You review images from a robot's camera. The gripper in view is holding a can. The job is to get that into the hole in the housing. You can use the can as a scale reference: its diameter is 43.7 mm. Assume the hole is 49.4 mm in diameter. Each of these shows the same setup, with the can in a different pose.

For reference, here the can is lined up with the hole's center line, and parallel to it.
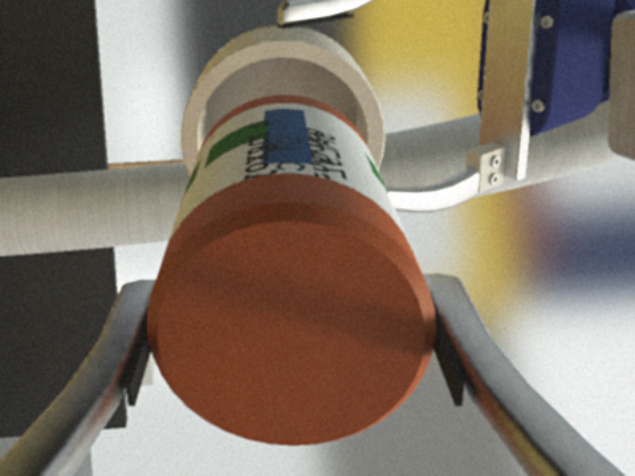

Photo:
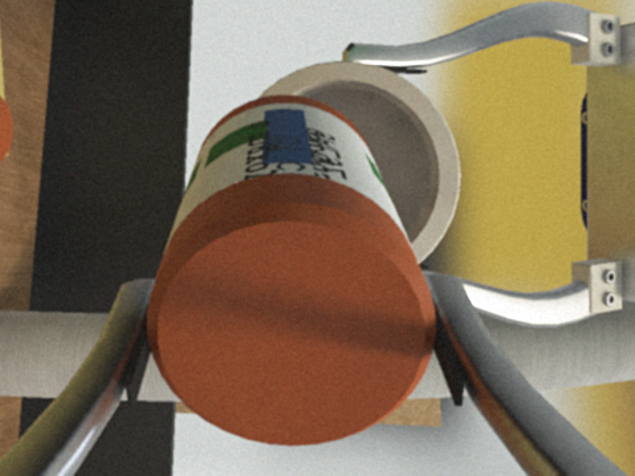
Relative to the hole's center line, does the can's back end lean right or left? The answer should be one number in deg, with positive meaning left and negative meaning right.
-8
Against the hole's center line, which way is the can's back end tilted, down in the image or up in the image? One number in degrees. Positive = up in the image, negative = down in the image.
-19
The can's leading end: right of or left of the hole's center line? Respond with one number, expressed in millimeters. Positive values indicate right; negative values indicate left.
-13.1
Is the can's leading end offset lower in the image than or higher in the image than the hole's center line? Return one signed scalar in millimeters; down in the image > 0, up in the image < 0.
0.4
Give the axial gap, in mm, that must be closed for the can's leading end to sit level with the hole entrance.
Can't tell exactly when looking along the axis: probably 2 to 19 mm. A side view would settle it.

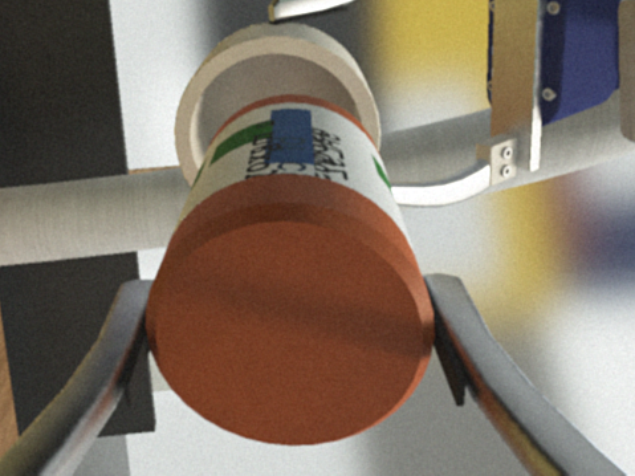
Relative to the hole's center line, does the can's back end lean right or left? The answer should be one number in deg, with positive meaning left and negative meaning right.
0
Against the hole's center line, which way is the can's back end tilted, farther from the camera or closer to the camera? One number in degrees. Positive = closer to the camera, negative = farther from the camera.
0
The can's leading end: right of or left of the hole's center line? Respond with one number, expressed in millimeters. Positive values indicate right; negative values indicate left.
4.8
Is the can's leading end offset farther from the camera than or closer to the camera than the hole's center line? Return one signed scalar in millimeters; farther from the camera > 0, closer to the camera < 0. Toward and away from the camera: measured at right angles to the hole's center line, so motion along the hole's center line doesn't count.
1.1
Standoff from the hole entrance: 26.7 mm

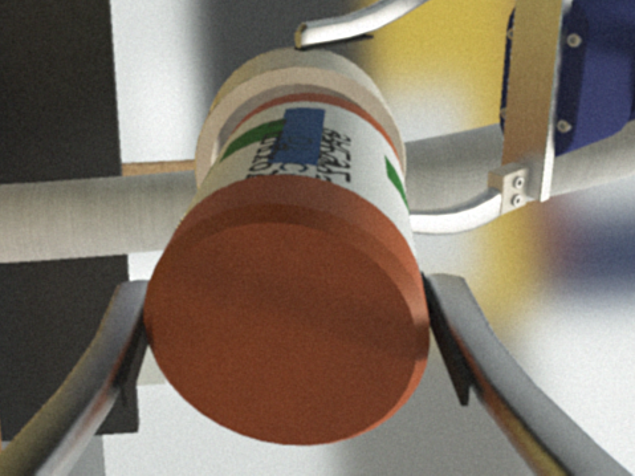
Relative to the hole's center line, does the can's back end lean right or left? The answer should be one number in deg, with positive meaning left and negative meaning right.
5
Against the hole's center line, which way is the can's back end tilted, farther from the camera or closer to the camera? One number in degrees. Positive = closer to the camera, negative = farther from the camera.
0
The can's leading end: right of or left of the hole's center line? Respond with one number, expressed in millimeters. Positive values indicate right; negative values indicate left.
2.6
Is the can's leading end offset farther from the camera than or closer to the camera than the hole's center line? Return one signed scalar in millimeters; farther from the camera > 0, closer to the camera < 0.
-6.2
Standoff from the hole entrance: 21.4 mm

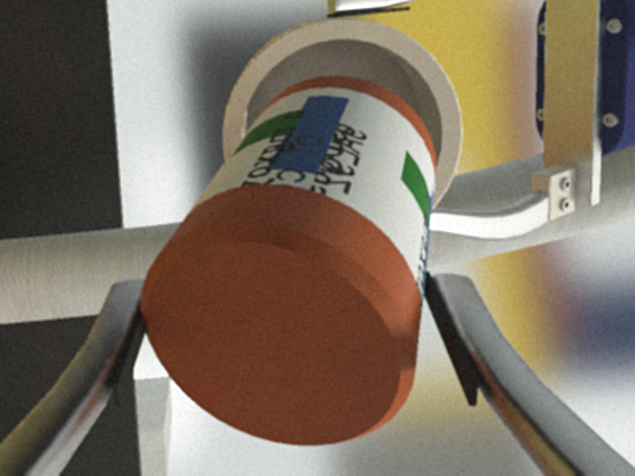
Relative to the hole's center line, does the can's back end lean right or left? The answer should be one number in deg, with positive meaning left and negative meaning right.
14
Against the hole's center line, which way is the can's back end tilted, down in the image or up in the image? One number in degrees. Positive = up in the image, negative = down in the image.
-14
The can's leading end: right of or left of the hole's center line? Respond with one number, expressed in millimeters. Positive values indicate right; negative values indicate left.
-0.6
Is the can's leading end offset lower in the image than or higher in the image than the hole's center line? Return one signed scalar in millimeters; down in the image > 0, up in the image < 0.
3.4
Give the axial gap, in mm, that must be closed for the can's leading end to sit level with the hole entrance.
Can't tell exactly when looking along the axis: probably 0 to 17 mm. A side view would settle it.

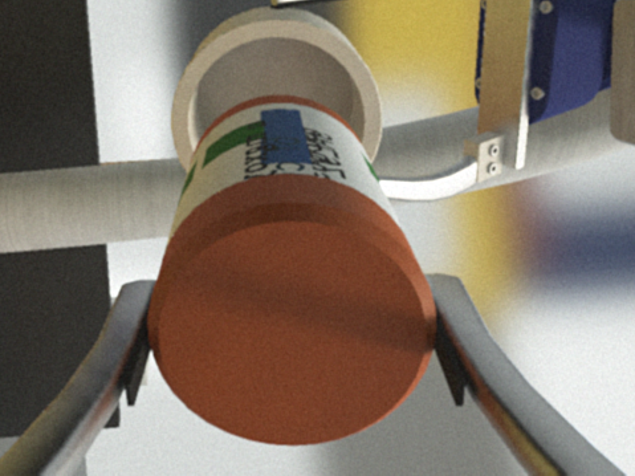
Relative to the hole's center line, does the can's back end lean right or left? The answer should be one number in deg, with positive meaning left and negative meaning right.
-1
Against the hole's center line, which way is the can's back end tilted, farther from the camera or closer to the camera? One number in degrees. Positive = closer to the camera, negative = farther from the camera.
0
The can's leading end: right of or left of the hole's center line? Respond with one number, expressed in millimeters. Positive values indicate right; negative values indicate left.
0.0
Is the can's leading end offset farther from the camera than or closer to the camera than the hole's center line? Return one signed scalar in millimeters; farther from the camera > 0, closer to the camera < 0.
6.4
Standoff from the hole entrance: 24.1 mm
